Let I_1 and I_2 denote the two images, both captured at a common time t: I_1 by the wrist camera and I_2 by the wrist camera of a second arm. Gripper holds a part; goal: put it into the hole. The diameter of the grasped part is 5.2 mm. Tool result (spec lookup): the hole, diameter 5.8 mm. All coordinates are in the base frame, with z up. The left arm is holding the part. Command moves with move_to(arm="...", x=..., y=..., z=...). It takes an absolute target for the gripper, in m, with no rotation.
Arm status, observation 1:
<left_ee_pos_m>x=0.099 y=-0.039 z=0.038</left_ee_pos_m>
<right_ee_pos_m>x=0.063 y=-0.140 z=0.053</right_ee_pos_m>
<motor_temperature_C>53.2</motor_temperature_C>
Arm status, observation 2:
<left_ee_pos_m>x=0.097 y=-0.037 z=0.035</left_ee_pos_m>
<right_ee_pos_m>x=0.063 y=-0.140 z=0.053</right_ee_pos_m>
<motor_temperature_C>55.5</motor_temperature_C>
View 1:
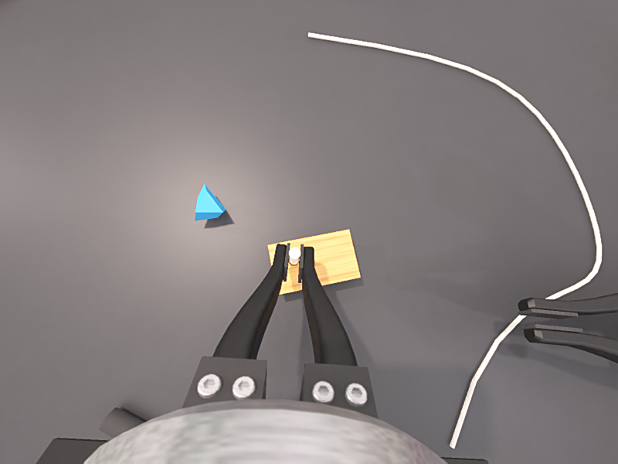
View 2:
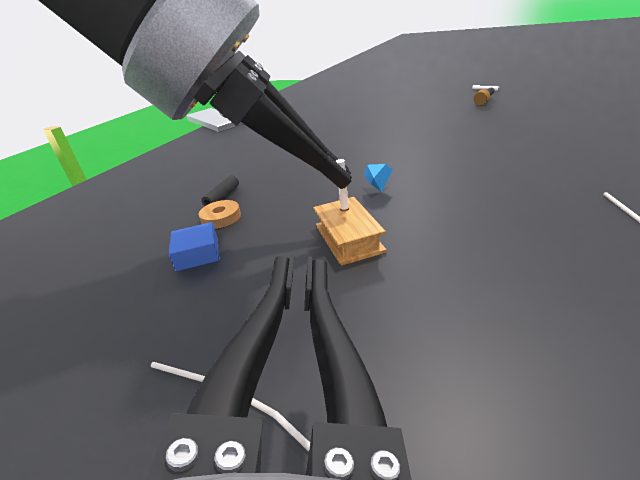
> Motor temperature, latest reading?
55.5 C
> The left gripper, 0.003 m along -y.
move_to(arm="left", x=0.097, y=-0.040, z=0.035)
